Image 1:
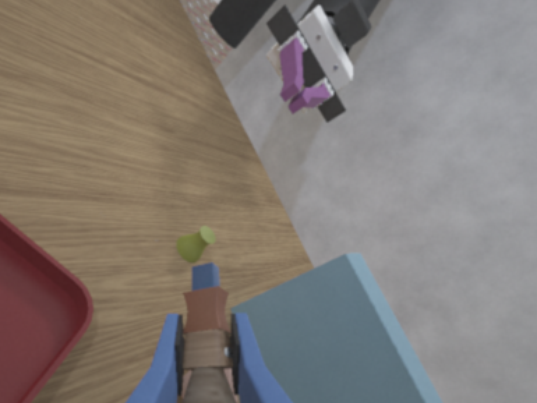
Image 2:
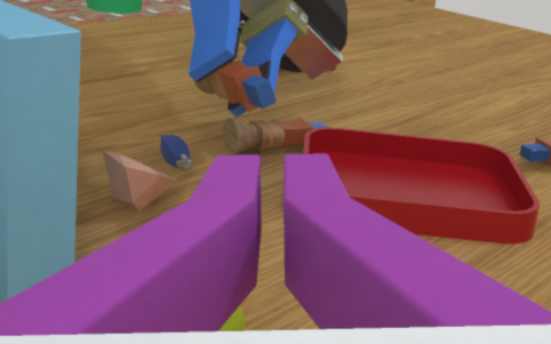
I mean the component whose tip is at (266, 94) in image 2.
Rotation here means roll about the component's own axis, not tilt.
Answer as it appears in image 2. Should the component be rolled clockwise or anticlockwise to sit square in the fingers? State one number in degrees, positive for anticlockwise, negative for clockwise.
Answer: 26

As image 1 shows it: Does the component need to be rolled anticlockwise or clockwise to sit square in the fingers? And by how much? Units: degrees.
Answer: 26° clockwise

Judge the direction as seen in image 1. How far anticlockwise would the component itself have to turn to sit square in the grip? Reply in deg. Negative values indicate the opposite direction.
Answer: -26
